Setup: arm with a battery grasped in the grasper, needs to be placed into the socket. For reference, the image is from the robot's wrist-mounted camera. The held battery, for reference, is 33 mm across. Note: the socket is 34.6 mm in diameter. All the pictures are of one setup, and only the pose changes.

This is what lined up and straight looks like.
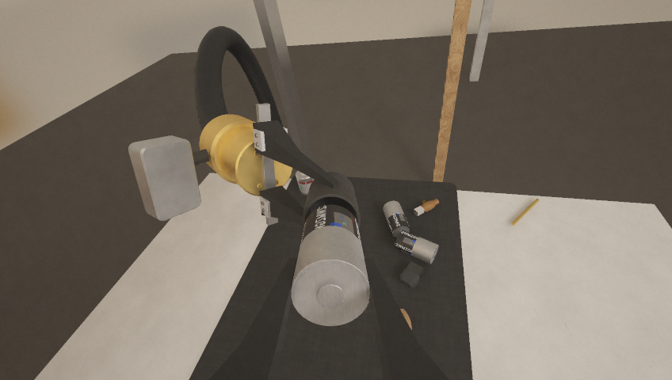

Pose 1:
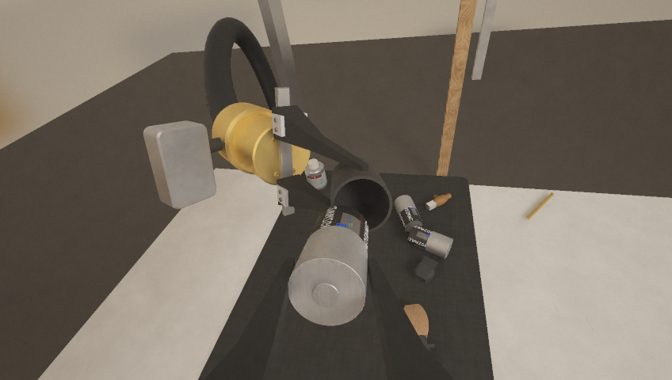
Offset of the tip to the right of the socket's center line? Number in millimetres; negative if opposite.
-14.5
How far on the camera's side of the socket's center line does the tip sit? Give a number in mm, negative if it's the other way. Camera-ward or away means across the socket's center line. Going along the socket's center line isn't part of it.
-11.8
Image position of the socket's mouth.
[361, 205]
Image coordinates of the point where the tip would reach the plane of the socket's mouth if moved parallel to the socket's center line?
[341, 226]

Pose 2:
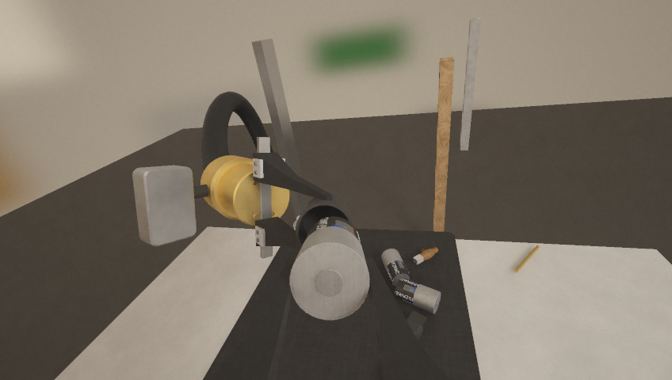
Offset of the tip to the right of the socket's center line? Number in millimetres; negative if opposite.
5.7
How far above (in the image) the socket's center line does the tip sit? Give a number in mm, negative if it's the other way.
-4.8
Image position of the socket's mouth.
[324, 231]
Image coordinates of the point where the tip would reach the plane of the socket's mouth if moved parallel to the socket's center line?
[333, 238]

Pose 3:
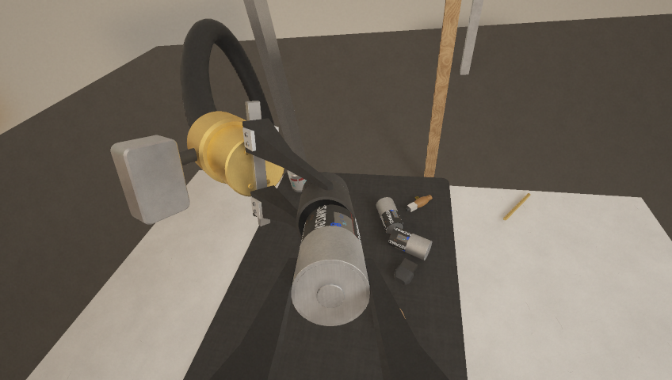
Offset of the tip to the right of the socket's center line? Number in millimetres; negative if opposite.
3.2
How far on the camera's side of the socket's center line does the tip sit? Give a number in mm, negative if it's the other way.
-0.4
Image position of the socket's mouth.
[325, 224]
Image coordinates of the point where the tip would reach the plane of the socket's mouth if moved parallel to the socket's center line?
[331, 225]

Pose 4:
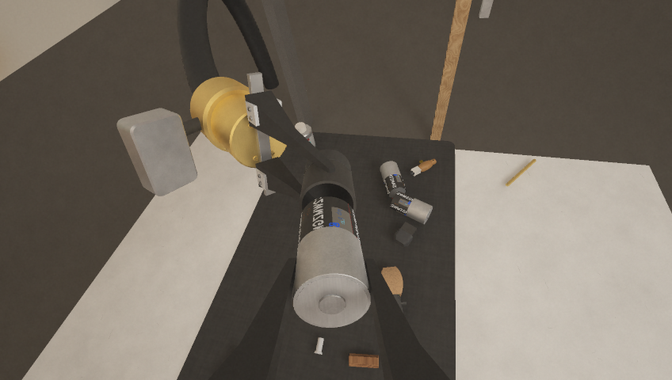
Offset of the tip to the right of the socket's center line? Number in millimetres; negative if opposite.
0.3
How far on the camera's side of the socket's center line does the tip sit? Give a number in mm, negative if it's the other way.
2.1
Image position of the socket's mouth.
[327, 206]
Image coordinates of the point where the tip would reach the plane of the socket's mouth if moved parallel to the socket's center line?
[328, 203]

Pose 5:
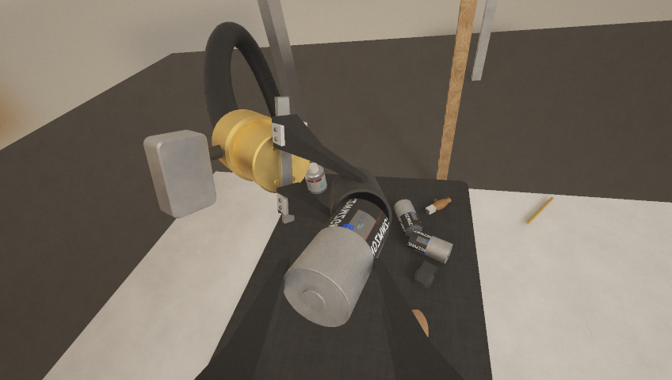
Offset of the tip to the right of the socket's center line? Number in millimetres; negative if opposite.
0.0
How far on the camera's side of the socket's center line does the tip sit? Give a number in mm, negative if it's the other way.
0.1
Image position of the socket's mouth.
[361, 218]
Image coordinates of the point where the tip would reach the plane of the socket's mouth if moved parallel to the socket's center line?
[361, 218]

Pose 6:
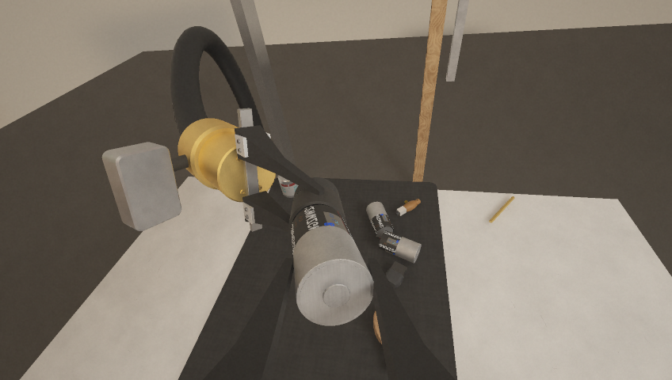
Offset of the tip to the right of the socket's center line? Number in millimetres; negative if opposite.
0.2
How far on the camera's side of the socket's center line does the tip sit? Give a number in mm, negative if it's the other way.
4.5
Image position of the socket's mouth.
[317, 228]
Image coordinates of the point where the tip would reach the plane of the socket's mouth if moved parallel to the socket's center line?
[318, 222]

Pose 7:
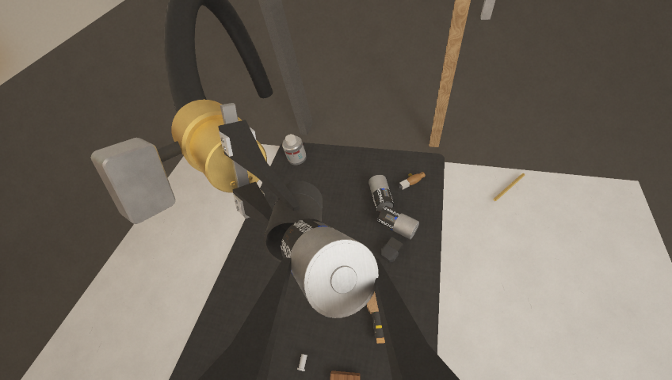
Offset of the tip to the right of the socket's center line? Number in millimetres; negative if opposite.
10.4
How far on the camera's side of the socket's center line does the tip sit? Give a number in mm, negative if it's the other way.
13.0
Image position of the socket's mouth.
[291, 243]
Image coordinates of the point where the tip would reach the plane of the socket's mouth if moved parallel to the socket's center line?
[309, 230]
